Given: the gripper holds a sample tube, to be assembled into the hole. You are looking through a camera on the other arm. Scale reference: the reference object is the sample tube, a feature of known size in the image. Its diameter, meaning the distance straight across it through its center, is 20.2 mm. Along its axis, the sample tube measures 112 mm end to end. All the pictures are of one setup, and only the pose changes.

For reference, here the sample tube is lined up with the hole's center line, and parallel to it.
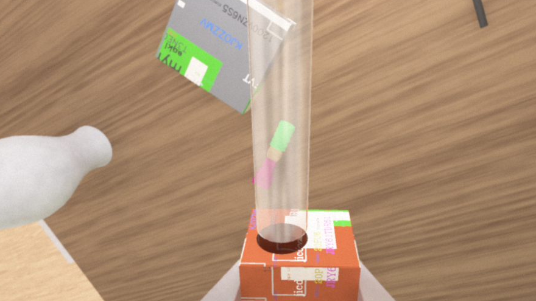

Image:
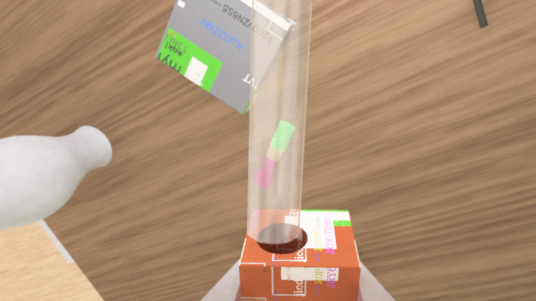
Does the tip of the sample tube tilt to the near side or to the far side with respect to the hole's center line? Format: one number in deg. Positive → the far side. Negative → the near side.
-12
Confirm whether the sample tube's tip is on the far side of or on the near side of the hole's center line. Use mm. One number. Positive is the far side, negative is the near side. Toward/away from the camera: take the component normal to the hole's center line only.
-4
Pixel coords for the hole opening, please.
[282, 237]

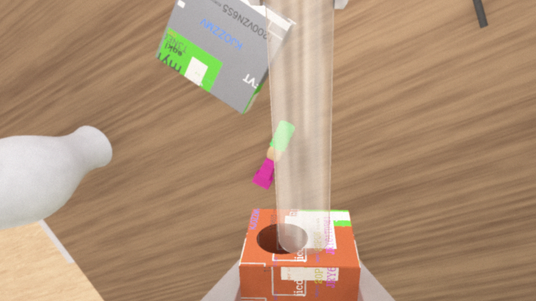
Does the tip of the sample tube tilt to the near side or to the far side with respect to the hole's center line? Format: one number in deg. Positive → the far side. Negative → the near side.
2
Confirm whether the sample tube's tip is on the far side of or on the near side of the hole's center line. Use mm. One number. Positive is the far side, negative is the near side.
-2
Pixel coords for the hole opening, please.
[282, 237]

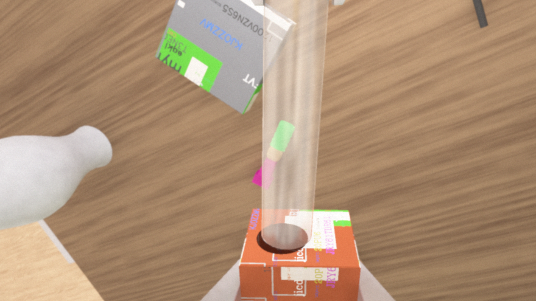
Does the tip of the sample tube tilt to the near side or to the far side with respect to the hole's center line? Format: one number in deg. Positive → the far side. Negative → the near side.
-2
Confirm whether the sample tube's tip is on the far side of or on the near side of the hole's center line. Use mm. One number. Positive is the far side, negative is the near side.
0
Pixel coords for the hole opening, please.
[282, 237]

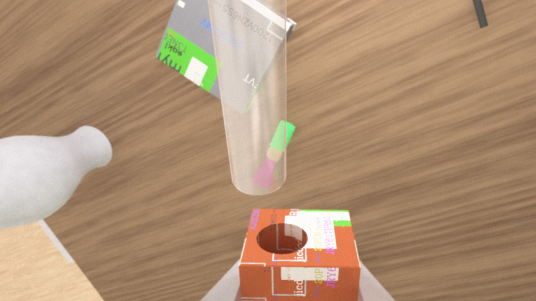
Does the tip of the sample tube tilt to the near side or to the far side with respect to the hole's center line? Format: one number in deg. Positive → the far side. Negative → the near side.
16
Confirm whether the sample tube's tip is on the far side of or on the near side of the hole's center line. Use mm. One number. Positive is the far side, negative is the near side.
1
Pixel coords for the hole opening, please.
[282, 237]

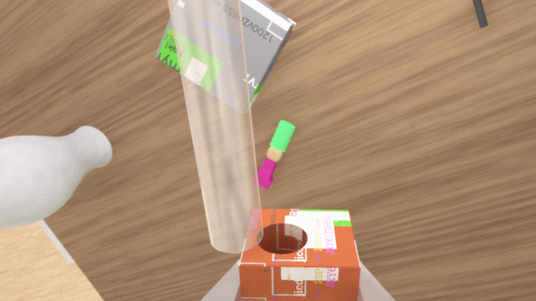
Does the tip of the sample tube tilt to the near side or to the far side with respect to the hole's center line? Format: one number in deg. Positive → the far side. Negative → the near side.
-1
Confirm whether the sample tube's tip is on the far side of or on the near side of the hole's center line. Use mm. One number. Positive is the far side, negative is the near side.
-3
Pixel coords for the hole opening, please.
[282, 237]

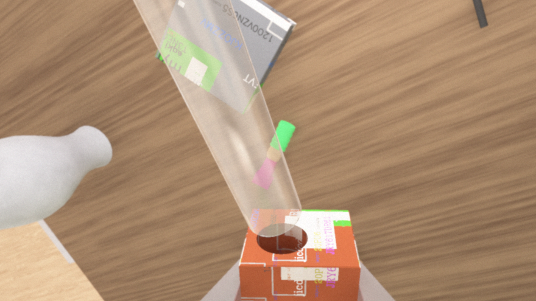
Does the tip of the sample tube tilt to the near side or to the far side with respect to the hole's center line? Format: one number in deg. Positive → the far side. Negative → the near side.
15
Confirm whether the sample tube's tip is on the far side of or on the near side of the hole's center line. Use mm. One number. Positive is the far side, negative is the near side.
-9
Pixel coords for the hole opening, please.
[282, 237]
